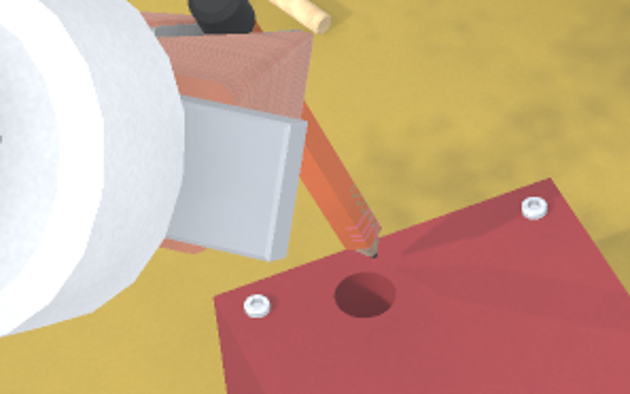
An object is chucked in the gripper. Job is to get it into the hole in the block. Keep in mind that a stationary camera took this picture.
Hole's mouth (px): [365, 294]
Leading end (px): [374, 256]
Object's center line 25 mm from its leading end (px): [336, 194]
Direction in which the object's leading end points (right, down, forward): [0.30, 0.47, 0.83]
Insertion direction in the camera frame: [0.12, 0.75, 0.65]
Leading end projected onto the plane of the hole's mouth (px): [376, 270]
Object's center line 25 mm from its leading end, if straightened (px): [364, 147]
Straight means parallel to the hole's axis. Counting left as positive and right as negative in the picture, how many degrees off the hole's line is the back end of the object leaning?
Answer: 12°
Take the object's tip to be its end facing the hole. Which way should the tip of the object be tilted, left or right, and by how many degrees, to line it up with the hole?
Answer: Left, 12 degrees
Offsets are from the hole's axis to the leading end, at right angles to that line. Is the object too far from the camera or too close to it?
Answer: Too far from the camera, by 5 mm.
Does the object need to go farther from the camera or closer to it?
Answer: Closer to the camera, by 5 mm.
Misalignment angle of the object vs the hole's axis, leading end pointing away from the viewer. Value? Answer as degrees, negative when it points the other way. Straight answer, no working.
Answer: 19
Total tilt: 22°
